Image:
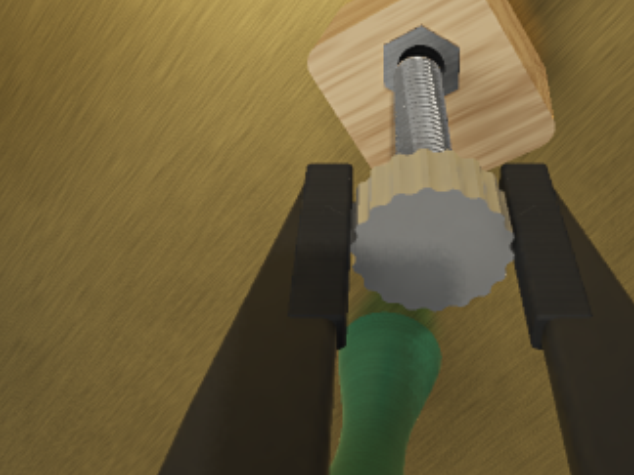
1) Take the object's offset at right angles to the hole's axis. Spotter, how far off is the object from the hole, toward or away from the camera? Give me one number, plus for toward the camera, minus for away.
+2 mm
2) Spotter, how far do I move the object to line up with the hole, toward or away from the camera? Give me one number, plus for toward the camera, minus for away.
-2 mm
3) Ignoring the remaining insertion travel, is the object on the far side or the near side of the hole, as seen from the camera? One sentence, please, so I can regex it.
It is on the near side.
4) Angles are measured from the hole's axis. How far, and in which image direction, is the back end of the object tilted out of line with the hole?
10° to the right
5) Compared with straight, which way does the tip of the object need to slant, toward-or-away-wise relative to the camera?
Away from the camera
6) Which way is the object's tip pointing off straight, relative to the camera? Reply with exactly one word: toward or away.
toward
